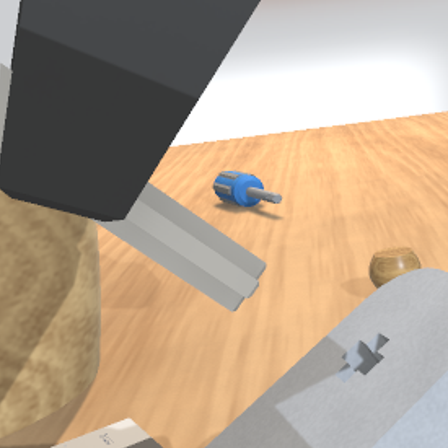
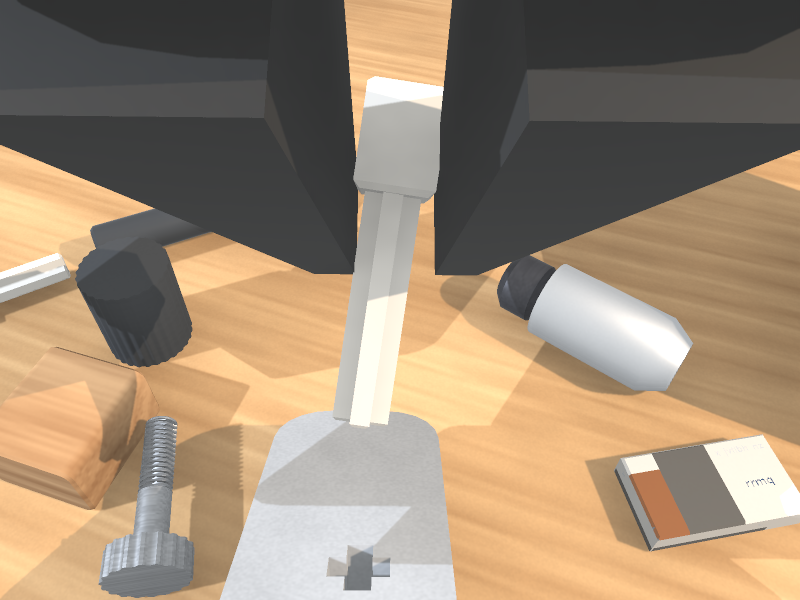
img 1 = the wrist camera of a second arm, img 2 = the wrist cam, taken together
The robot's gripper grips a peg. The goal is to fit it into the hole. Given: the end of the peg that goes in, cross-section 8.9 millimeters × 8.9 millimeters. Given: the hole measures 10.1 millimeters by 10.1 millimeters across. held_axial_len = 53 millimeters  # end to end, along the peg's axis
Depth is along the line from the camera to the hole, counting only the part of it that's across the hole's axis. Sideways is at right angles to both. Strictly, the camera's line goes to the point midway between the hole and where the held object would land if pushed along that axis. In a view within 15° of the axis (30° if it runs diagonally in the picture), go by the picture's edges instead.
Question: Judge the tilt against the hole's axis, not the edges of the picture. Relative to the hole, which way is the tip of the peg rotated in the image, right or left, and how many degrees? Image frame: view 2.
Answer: Left, 9 degrees

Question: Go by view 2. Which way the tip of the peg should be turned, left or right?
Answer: It should be turned to the right.

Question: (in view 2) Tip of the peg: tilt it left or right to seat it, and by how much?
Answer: Right by 9°

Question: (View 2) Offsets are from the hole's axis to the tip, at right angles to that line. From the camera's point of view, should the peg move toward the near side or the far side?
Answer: Toward the near side.

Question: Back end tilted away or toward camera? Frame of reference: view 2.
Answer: away

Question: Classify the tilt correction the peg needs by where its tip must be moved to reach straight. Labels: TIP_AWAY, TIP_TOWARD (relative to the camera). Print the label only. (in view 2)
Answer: TIP_AWAY
